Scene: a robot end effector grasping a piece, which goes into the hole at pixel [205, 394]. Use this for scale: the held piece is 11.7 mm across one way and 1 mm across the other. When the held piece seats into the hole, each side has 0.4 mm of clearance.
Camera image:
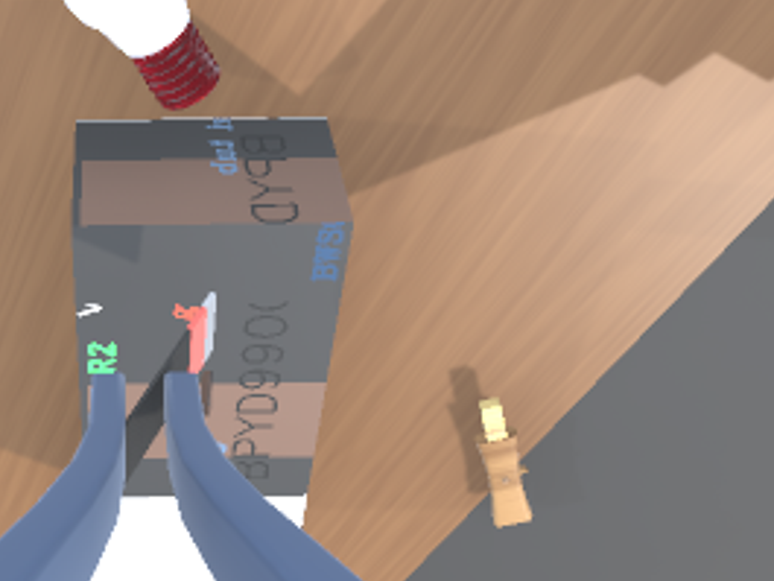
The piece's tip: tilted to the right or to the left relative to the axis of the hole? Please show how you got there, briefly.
Tip at [211, 321]
30 mm back along its center line: [133, 440]
If it were straight, that would be at [225, 466]
The difference has a component of 89.2 px to the left
At about 7.02 px/mm, that's 89.2 / 7.02 = 12.7 mm
Its back end leans asin(12.7 / 30) = 25° that way, so its tip points to the right
Final answer: Right
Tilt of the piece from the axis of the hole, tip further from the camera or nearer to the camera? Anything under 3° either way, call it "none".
Further
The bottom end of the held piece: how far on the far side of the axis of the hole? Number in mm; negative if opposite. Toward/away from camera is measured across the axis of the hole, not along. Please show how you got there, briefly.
Tip at [211, 321], hole at [205, 394]
Gap along the axis ≈ 11.4 mm
Pushed straight in, it lands at [207, 275]
Its miss has a component of 118.0 px nearer to the camera
Scale that way ≈ 4.01 px/mm
Offset = 118.0 / 4.01 = 29.4 mm
Final answer: -29.4
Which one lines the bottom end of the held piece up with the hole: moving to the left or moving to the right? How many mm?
2.1 mm left
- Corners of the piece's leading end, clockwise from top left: [210, 292], [216, 293], [212, 350], [206, 348]
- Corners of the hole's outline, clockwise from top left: [202, 371], [212, 371], [209, 416], [199, 417]
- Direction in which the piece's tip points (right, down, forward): [0.43, -0.57, 0.70]
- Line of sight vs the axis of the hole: 47°
